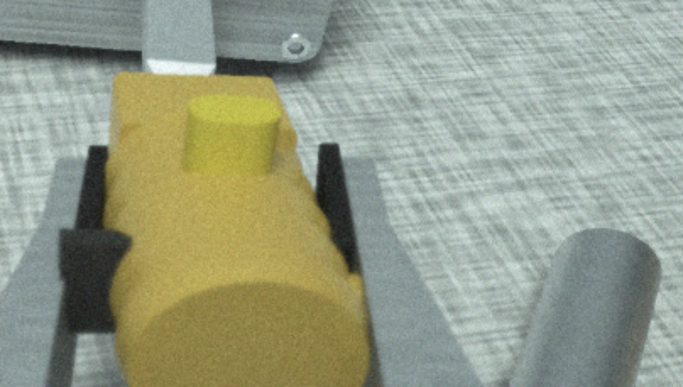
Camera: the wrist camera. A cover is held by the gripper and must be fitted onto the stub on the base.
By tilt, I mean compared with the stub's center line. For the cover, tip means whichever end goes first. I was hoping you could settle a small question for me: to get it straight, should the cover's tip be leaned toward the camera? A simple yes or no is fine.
Yes

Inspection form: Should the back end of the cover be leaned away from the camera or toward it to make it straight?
The back end should be leaned 12.6° away from the camera.

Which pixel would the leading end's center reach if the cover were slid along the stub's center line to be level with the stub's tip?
(185, 73)

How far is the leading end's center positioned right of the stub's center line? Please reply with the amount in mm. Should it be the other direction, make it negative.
0.9

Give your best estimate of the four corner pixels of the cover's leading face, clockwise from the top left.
(112, 70), (275, 76), (258, 187), (105, 183)

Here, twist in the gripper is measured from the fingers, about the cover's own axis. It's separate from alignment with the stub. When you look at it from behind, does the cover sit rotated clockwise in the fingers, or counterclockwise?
clockwise

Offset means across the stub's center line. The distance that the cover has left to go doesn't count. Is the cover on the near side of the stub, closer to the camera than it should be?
Yes

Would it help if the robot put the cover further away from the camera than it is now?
Yes

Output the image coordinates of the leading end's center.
(188, 131)

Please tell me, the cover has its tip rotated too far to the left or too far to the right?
Too far to the left.

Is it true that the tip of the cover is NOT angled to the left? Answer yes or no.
no

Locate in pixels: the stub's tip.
(179, 83)

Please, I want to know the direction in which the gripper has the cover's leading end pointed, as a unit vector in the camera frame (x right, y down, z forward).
[-0.04, -0.53, 0.85]

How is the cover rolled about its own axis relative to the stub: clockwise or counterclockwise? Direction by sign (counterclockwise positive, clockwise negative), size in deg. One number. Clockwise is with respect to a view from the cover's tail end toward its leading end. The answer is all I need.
1.0

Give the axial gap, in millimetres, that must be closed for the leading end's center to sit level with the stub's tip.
12.9 mm

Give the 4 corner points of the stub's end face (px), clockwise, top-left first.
(154, 74), (205, 77), (203, 93), (152, 89)
